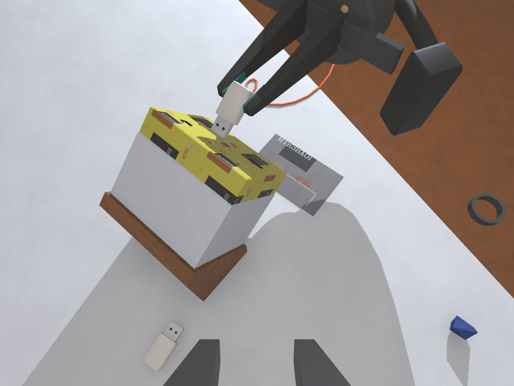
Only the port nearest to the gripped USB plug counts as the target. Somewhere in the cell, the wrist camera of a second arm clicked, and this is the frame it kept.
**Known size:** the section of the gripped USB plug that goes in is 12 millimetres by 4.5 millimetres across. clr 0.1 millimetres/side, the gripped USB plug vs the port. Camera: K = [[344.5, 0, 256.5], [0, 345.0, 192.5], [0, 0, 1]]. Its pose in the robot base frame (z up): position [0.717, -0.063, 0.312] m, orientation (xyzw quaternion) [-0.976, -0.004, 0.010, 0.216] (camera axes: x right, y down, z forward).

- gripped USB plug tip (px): x=218, y=134
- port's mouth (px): x=213, y=142
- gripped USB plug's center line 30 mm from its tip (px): x=239, y=95
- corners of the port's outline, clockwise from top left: x=205, y=138, x=209, y=138, x=221, y=147, x=218, y=147
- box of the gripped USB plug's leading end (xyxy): [210, 129, 226, 139]
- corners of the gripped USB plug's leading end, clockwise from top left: x=210, y=129, x=213, y=129, x=226, y=139, x=223, y=138
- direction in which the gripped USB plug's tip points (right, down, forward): [-0.50, 0.81, 0.31]
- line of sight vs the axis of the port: 75 degrees
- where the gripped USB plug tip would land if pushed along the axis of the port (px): x=213, y=142
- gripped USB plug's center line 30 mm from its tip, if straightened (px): x=239, y=95
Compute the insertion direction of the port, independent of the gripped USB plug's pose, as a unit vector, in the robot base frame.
[-0.50, -0.61, -0.61]
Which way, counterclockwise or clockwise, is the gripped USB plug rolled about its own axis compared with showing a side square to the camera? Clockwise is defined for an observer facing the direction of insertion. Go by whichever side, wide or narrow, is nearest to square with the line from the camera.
clockwise
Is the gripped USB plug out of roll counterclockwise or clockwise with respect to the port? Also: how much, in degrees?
0 degrees
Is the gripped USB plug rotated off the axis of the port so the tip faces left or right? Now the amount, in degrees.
0 degrees
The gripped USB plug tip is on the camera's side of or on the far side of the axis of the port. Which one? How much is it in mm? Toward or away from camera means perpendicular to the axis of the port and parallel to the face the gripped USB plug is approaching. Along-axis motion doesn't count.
Can't tell exactly from this view: probably between 7.0 mm to the camera's side and 5.0 mm to the far side. A closer look or another angle would help.
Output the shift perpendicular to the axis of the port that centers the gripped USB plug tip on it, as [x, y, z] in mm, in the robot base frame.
[0.0, 0.0, 0.0]
